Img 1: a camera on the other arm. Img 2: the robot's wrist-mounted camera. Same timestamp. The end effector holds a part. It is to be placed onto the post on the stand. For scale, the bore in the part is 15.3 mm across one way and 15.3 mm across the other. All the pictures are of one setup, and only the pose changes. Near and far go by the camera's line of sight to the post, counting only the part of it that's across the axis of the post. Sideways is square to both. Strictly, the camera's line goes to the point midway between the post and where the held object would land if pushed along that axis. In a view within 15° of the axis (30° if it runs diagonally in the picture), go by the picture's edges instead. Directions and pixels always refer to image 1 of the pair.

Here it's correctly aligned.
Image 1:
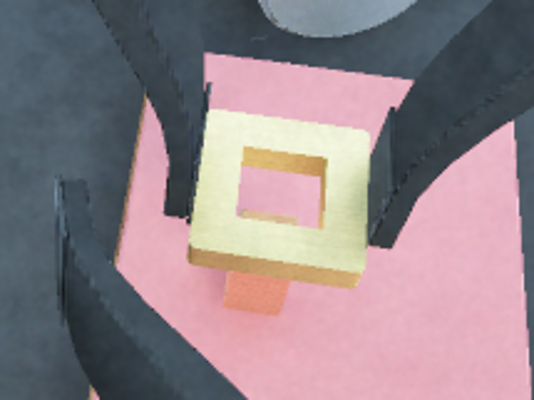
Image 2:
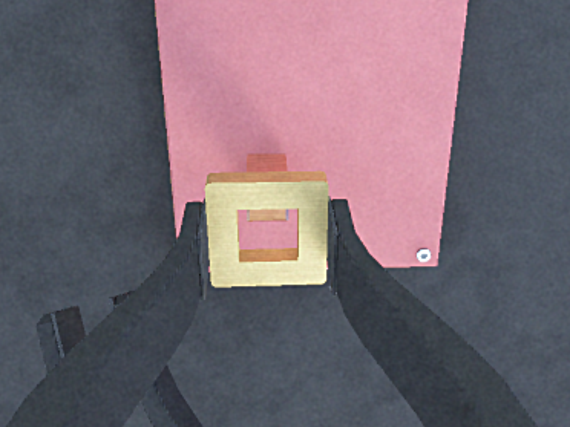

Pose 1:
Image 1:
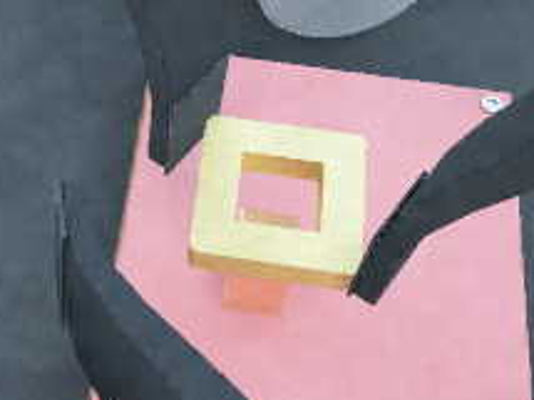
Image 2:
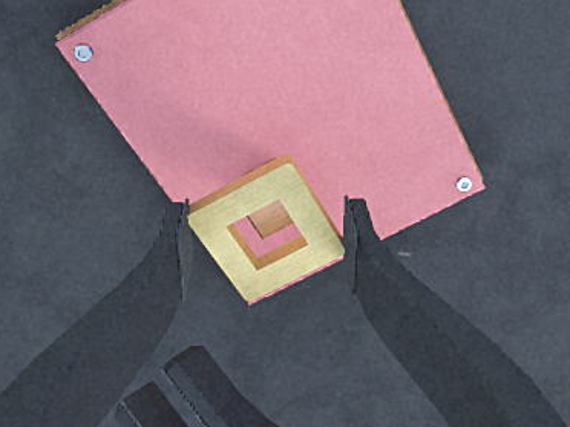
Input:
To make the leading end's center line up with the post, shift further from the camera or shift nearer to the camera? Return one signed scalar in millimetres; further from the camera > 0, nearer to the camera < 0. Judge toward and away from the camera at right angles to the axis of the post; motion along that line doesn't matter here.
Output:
-1.6
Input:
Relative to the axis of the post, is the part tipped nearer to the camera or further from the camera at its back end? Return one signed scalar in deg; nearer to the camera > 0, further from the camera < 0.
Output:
0
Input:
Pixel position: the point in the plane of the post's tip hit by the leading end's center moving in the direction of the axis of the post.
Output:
(269, 229)
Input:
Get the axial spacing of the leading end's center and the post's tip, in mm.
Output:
7.2 mm

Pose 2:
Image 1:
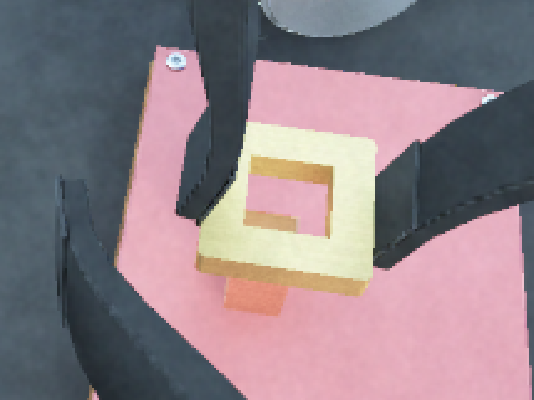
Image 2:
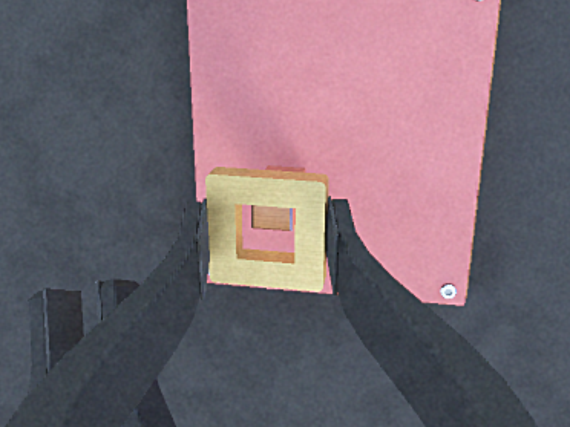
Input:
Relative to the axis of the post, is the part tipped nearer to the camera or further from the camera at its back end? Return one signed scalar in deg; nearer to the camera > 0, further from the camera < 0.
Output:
0
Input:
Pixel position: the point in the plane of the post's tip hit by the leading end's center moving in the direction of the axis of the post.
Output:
(276, 237)
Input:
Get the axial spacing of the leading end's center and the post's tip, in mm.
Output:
8.7 mm

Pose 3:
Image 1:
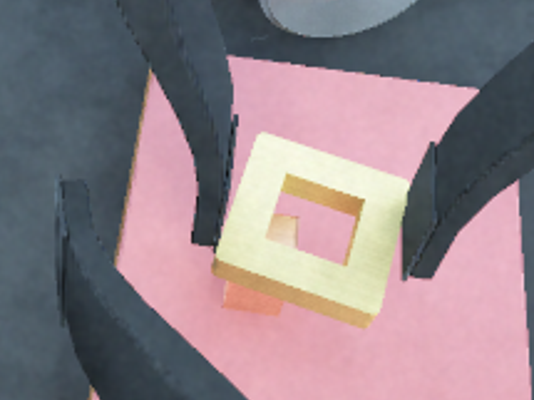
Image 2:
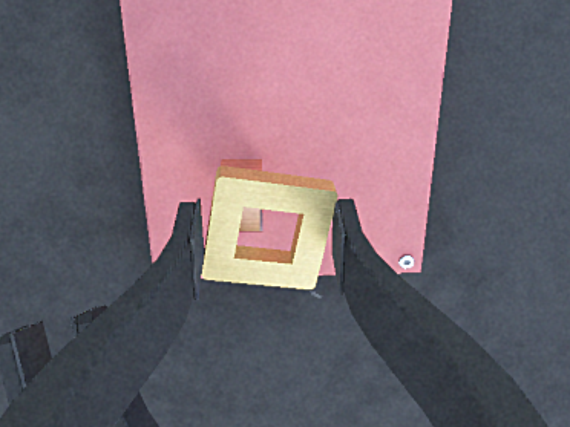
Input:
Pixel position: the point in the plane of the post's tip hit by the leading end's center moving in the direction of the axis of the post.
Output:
(304, 244)
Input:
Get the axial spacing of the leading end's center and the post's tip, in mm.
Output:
3.4 mm

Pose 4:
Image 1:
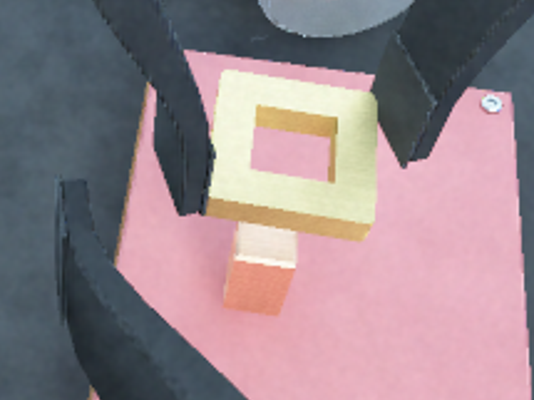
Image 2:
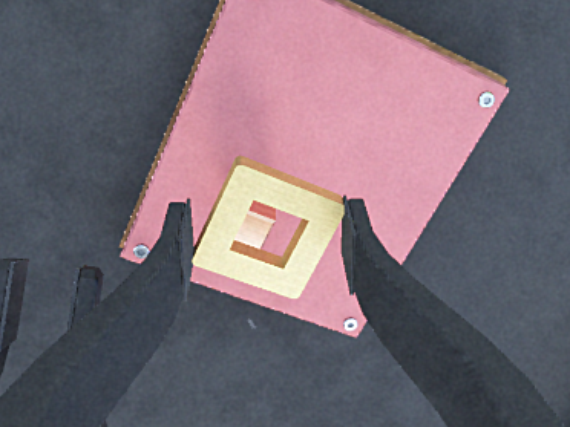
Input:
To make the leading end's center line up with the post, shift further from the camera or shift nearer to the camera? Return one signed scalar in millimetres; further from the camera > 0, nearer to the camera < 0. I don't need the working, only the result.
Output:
-9.9
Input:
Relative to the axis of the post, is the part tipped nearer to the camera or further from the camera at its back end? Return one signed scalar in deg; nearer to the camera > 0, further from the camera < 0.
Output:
-2
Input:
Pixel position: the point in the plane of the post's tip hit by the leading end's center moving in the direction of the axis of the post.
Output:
(278, 194)
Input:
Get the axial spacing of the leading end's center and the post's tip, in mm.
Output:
10.9 mm
